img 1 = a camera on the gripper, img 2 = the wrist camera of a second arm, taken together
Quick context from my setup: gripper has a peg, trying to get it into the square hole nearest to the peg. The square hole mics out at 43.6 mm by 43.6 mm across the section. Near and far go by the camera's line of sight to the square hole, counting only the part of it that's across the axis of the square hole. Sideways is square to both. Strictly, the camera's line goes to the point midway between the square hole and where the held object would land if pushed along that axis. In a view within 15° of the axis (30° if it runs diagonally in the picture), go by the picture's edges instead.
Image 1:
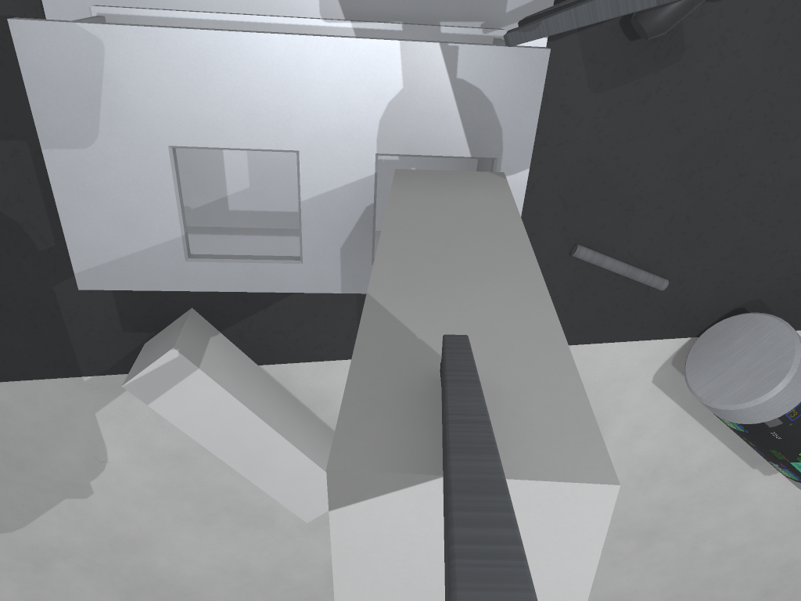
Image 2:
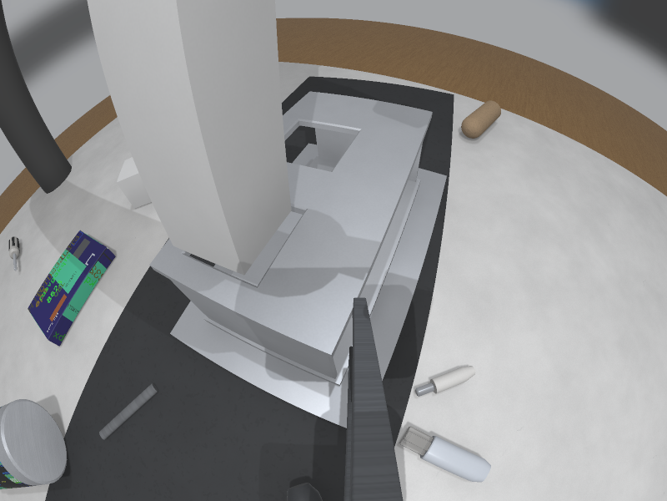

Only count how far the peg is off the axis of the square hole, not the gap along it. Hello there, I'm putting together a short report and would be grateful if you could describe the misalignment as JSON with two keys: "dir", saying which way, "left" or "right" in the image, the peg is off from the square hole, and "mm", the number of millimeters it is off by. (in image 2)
{"dir": "left", "mm": 3.9}
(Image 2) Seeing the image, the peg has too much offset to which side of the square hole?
The left
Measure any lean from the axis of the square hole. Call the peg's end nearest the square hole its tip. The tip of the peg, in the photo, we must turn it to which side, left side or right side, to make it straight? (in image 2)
right
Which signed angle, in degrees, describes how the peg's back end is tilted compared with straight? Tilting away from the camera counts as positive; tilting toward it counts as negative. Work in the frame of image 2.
+3°
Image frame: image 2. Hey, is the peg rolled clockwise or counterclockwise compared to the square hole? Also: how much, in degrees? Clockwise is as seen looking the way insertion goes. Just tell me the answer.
2 degrees counterclockwise
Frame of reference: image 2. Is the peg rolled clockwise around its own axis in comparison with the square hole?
no
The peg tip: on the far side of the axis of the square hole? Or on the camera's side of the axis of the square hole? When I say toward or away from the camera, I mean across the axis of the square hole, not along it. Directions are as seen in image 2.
camera's side
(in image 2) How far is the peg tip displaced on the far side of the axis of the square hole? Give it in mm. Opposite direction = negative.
-2.5
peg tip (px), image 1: x=446, y=221
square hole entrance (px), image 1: x=432, y=213
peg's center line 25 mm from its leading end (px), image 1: x=447, y=248
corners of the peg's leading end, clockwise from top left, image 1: x=395, y=168, x=504, y=172, x=493, y=270, x=394, y=266
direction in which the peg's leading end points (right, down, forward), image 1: [0.06, -0.48, 0.88]
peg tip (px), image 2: x=231, y=227
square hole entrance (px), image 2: x=242, y=230
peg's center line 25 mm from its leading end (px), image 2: x=218, y=181
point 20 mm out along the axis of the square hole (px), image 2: x=228, y=200
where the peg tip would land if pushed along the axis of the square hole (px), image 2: x=237, y=237
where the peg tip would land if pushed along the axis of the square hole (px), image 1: x=443, y=214
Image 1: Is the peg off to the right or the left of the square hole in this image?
The right
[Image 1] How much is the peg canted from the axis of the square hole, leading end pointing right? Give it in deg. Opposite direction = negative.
6
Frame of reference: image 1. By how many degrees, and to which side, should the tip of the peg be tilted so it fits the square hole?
6° to the left
